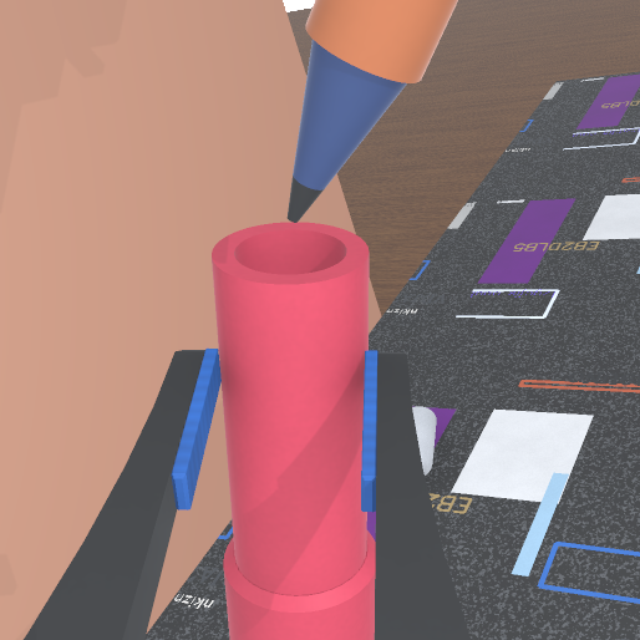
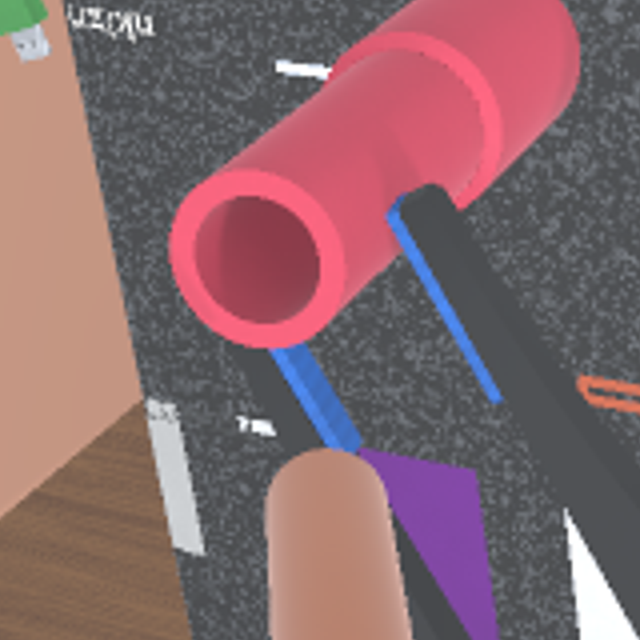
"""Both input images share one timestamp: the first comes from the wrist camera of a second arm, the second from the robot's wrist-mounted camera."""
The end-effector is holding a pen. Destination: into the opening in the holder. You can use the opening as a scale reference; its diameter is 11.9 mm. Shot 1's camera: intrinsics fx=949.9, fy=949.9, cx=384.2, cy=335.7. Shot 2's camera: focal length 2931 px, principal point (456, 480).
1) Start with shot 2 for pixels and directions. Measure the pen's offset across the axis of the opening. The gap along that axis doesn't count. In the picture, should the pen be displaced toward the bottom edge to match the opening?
No

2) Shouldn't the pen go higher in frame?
Yes

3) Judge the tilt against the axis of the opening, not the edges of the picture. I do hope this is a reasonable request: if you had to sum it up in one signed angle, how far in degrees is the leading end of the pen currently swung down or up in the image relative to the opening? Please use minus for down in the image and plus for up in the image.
-8°

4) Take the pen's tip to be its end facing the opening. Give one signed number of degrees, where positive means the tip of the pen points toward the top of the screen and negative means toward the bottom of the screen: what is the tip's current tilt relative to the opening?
-8

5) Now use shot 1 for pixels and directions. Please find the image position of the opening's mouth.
(290, 251)

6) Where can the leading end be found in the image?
(292, 219)

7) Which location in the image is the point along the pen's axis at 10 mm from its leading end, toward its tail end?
(336, 115)

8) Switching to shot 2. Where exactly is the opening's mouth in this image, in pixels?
(256, 260)

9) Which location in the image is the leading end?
(321, 455)

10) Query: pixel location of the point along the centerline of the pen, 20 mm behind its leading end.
(328, 523)

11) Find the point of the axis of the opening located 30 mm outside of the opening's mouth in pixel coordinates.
(118, 381)

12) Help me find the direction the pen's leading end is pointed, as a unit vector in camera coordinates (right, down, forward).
[-0.07, -0.28, 0.96]

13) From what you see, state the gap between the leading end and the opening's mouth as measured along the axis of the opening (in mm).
9.9

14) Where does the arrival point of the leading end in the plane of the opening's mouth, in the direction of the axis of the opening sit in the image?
(359, 413)

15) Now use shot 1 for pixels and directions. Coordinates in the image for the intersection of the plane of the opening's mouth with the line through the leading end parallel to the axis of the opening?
(296, 322)
